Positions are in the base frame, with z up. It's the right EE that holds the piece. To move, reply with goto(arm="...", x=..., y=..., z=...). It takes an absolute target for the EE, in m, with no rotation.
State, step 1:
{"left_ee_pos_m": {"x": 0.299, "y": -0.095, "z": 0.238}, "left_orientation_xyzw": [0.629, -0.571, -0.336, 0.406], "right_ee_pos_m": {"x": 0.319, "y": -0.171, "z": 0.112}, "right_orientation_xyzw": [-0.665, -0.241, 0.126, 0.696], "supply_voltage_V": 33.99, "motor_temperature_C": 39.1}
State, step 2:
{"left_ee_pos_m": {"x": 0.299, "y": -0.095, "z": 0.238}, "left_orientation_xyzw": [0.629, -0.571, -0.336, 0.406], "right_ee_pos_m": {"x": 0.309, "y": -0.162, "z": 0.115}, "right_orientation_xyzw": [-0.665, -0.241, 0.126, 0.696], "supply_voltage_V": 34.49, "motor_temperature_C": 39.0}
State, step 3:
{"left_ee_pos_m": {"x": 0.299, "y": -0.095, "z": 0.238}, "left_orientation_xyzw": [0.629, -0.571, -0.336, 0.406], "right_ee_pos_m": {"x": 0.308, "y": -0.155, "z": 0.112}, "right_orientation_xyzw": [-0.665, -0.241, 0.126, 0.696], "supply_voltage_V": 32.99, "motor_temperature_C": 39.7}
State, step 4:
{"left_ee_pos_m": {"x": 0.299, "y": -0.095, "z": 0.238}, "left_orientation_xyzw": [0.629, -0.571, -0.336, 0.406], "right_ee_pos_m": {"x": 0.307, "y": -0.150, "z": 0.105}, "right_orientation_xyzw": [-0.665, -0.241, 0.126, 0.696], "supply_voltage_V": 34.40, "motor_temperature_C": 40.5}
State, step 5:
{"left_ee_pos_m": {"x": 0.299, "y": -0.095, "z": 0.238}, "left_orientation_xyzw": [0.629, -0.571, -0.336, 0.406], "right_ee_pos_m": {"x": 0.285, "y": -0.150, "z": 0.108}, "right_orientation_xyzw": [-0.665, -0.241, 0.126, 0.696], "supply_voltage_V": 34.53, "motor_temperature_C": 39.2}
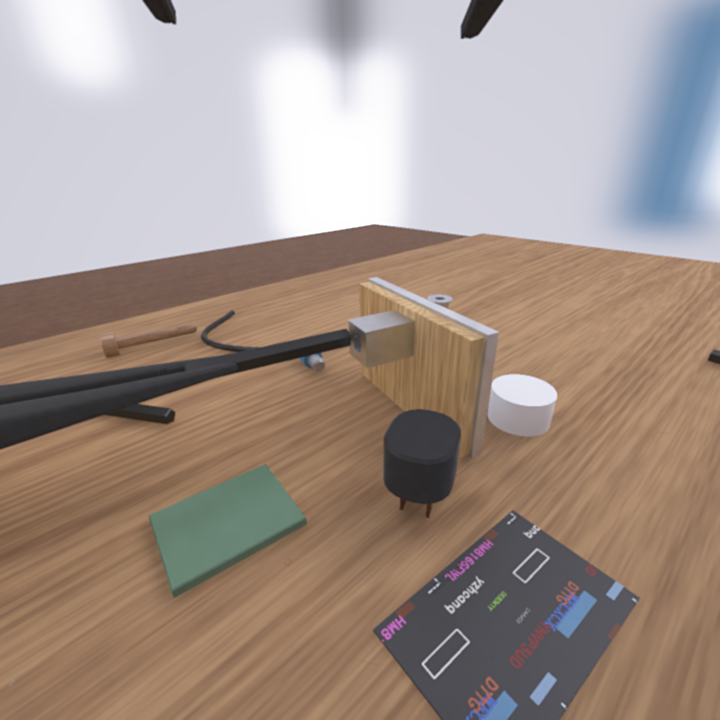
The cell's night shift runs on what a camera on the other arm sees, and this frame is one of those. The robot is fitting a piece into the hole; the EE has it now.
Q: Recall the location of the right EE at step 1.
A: {"x": 0.319, "y": -0.171, "z": 0.112}
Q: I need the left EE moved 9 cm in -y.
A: goto(arm="left", x=0.299, y=-0.185, z=0.238)
